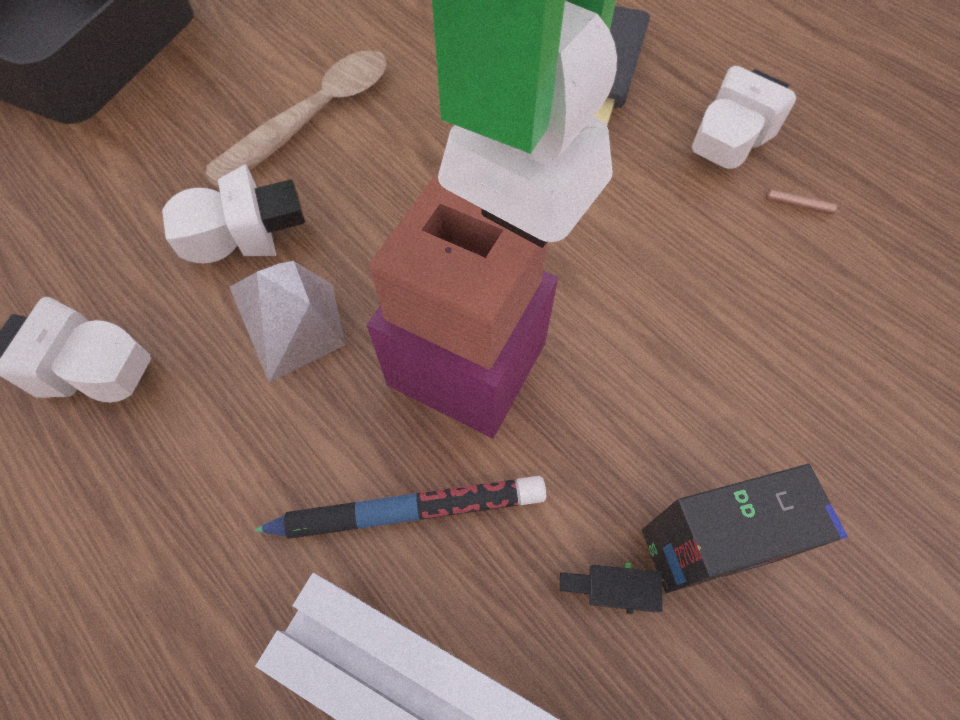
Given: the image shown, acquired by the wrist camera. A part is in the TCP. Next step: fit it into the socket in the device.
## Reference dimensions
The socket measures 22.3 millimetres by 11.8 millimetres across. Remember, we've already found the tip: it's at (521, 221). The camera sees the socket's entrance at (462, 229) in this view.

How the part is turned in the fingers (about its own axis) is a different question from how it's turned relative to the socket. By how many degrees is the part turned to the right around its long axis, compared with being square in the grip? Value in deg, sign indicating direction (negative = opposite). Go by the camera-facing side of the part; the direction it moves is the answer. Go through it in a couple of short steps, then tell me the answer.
Across its tip, its midline runs from (492, 206) to (550, 237)
Square in the fingers, that would run from (490, 208) to (552, 234)
So it's rolled about 7° to the left
Answer: -7

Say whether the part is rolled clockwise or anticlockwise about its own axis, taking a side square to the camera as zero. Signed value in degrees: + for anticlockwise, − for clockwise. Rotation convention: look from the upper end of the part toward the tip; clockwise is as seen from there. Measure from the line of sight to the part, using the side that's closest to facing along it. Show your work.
Across its tip, its midline runs from (492, 206) to (550, 237)
Square to the camera, that would run from (486, 218) to (555, 224)
So it's rolled about 29° clockwise
Answer: -29

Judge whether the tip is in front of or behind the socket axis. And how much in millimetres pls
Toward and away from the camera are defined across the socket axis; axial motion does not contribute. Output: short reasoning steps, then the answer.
Tip at (521, 221), socket at (462, 229)
Gap along the axis ≈ 18.9 mm
Pushed straight in, it lands at (517, 262)
Its miss has a component of 31.8 px toward the viewer
Scale that way ≈ 2.69 px/mm
Offset = 31.8 / 2.69 = 11.8 mm
Answer: In front, 11.8 mm

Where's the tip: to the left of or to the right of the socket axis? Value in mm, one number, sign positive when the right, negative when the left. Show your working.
Tip at (521, 221), socket at (462, 229)
Gap along the axis ≈ 18.9 mm
Pushed straight in, it lands at (517, 262)
Its miss has a component of 55.7 px to the right
Scale that way ≈ 3.32 px/mm
Offset = 55.7 / 3.32 = 16.8 mm
Answer: 16.8

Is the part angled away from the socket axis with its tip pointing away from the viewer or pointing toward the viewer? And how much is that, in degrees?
0°

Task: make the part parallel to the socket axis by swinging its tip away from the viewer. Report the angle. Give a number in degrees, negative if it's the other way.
0

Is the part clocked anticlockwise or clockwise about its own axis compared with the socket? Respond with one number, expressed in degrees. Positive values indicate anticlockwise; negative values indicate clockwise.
-7

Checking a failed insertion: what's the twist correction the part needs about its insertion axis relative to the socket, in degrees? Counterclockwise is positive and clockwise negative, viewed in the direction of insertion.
7°
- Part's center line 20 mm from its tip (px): (525, 167)
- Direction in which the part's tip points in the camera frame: [0.01, 0.45, 0.89]
